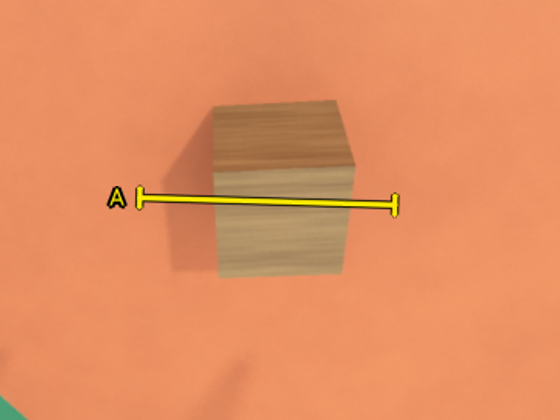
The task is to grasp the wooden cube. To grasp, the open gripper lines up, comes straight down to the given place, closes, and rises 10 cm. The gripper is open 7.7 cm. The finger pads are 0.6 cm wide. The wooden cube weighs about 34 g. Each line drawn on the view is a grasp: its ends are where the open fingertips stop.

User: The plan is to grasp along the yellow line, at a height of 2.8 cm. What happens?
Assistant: It's held firmly, and lifts cleanly.
